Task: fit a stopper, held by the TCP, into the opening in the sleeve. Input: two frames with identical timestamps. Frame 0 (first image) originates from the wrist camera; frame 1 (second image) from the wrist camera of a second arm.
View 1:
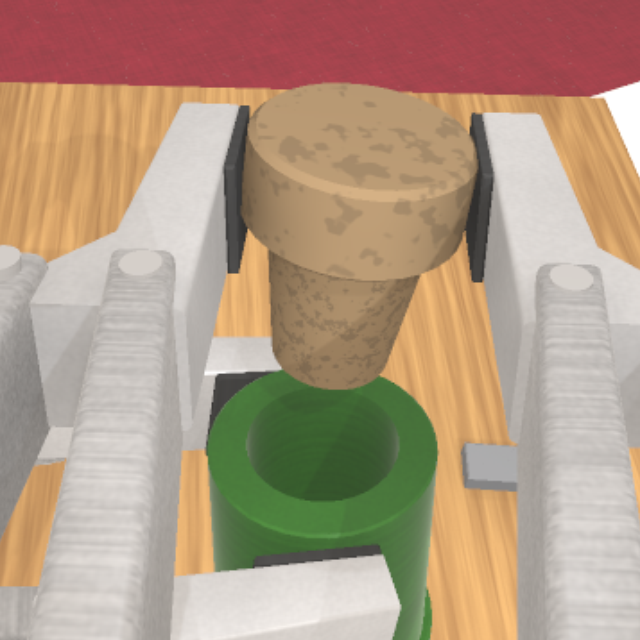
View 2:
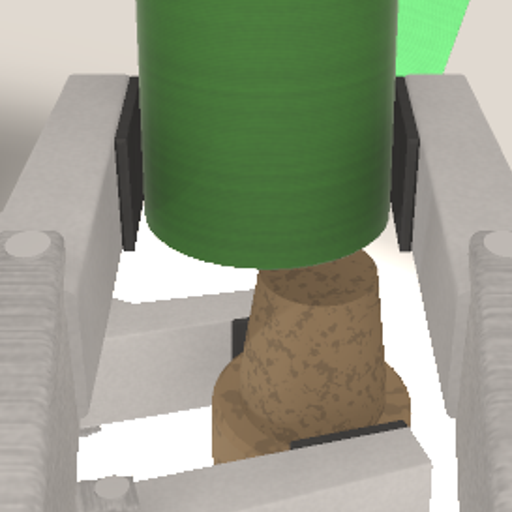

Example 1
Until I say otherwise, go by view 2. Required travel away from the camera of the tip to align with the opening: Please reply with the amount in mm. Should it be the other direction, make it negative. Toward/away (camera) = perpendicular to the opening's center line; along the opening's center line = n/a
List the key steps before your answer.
View 2: tip at (318, 269), opening at (267, 211)
View 1: tip at (329, 348), opening at (322, 440)
Let g be the gap along the axis, d the offset away from view 2's camera, and s the offset to the right in view 2
s ≈ 7.6 mm
In view 2 it looks 8.6 mm out along the axis: 0.9 g - 0.44 d + 0.01 s = 8.6
In view 1 it looks 0.9 mm across the axis (right is positive): 0.96 d - 0.27 s = 0.9
Solving: g = 11.0 mm, d = 3.1 mm
Answer: -3.1
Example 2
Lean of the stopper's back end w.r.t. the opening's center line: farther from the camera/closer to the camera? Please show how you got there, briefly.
Tip at (318, 269)
30 mm back along its center line: (310, 422)
If it were straight, that would be at (315, 436)
The difference has a component of 13.1 px farther from the camera
At about 3.97 px/mm, that's 13.1 / 3.97 = 3.3 mm
Its back end leans asin(3.3 / 30) = 6° that way, so its tip points closer to the camera
Answer: Farther
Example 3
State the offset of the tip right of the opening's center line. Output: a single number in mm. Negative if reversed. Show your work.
Tip at (318, 269), opening at (267, 211)
Gap along the axis ≈ 11.0 mm
Pushed straight in, it lands at (319, 202)
Its miss has a component of 52.2 px right
Scale that way ≈ 6.91 px/mm
Offset = 52.2 / 6.91 = 7.6 mm
Answer: 7.6
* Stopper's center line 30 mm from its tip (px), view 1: (357, 183)
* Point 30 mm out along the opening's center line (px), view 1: (325, 281)
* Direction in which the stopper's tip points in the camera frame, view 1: [-0.13, 0.88, 0.46]
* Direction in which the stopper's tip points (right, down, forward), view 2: [0.02, -0.90, -0.44]
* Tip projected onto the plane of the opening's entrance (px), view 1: (329, 402)
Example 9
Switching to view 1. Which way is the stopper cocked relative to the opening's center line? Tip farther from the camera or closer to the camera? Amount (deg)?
0°
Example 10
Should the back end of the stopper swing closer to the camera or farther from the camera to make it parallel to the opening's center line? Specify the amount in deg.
0°
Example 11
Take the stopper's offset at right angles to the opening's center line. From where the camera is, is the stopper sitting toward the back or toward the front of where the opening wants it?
back
